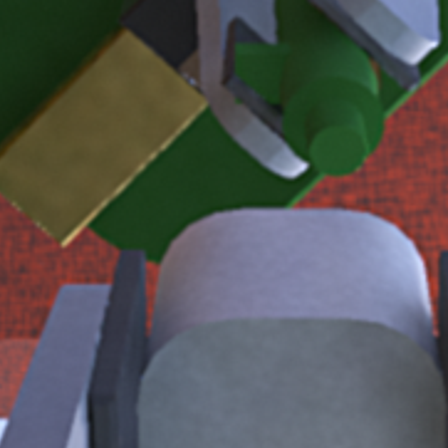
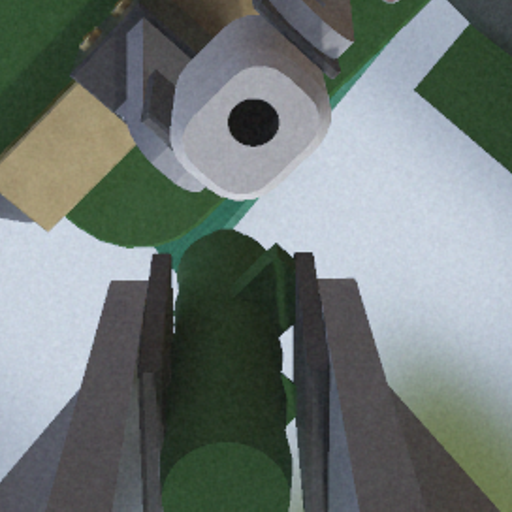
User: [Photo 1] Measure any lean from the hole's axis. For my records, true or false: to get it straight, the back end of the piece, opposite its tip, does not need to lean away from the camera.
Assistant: False
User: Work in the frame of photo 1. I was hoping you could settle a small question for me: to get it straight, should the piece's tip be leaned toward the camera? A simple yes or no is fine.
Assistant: Yes
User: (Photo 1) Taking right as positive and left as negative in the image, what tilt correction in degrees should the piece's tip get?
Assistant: -2°
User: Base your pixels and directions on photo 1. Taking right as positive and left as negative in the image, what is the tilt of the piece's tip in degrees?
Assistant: 2°
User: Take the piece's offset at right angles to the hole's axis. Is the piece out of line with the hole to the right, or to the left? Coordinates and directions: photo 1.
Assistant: right
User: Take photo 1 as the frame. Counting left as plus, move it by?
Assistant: 5.0 mm
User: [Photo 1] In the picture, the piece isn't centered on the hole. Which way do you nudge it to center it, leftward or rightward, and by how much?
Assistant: Leftward, 5.0 mm
